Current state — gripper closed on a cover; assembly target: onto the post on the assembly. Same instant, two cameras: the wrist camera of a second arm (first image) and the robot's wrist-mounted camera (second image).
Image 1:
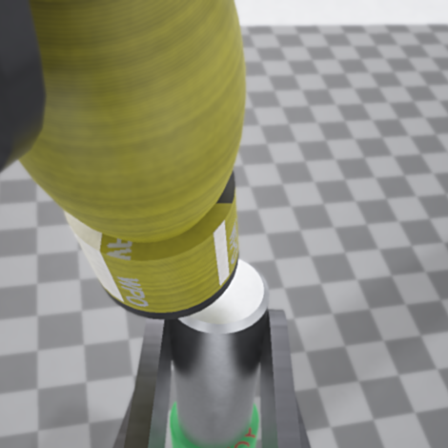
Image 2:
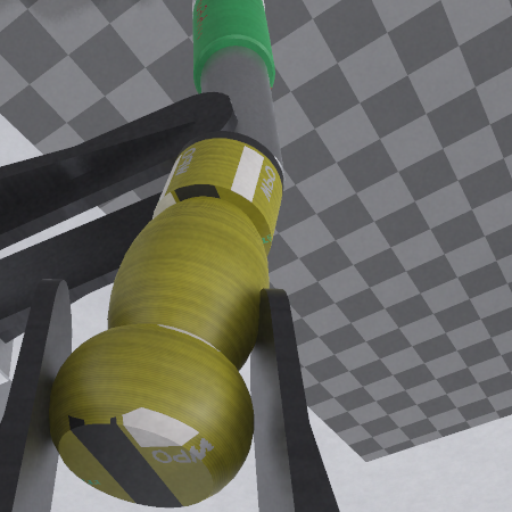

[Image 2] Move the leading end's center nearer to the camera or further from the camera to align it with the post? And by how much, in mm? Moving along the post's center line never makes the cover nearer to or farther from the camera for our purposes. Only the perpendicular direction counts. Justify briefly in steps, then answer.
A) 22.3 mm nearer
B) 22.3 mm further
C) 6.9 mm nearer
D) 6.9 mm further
Image 2: leading end at [228, 179], post at [244, 185]
Image 1: leading end at [168, 256], post at [218, 287]
Let g be the gap along the axis, d the offset away from image 2's camera, and s the offset to the right in image 2
s ≈ -2.9 mm
In image 2 it looks -1.3 mm out along the axis: 0.59 g + 0.81 d + 0.01 s = -1.3
In image 1 it looks 4.3 mm out along the axis: 0.66 g - 0.22 d + 0.72 s = 4.3
Solving: g = 7.4 mm, d = -6.9 mm
=> D
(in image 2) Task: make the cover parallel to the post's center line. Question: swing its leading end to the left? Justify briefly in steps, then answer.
Leading end at [228, 179]
50 mm back along its center line: [158, 398]
If it were straight, that would be at [243, 402]
The difference has a component of 85.1 px to the left
At about 7.41 px/mm, that's 85.1 / 7.41 = 11.5 mm
Its back end leans asin(11.5 / 50) = 13° that way, so its leading end points to the right
=> yes
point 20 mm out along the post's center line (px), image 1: [221, 185]
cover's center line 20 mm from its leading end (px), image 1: [141, 160]
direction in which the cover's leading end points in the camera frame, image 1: [0.00, 0.39, 0.92]
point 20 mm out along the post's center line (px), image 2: [250, 252]
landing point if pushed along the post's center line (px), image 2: [227, 157]
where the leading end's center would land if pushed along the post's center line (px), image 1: [170, 289]
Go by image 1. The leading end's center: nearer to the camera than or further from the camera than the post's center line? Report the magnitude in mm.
nearer, 0.3 mm
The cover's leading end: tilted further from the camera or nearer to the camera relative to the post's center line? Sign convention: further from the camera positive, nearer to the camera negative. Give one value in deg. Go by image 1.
12
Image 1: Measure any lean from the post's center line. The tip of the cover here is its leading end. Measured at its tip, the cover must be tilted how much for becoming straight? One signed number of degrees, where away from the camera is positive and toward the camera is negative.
-12°
